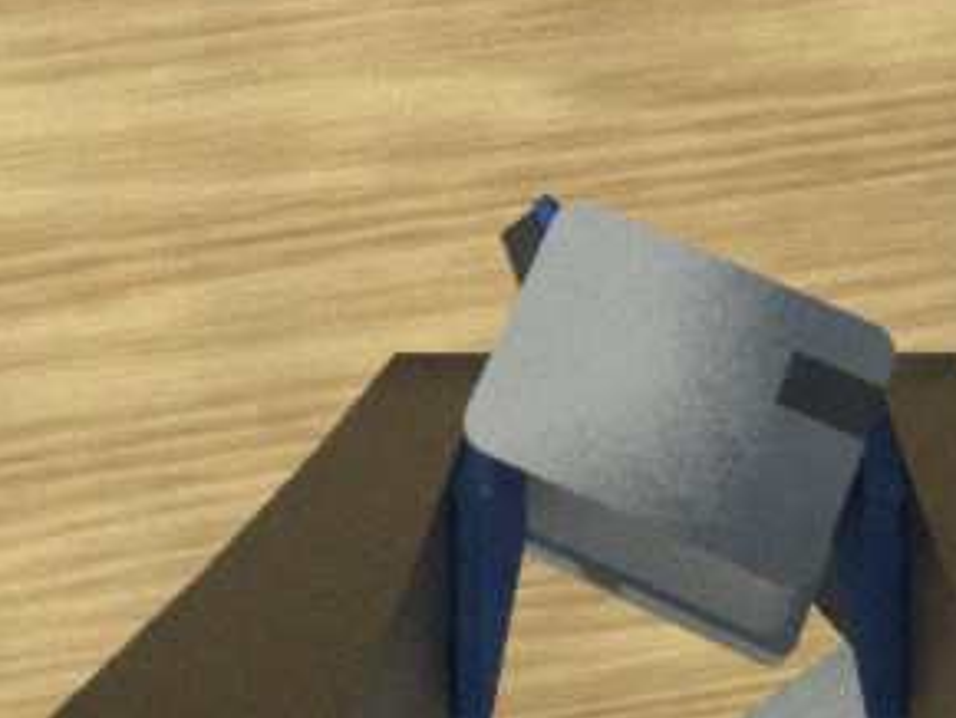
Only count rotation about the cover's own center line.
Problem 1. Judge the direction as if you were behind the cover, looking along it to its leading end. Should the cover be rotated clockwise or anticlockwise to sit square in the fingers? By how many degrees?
23° anticlockwise
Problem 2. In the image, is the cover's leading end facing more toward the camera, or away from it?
away
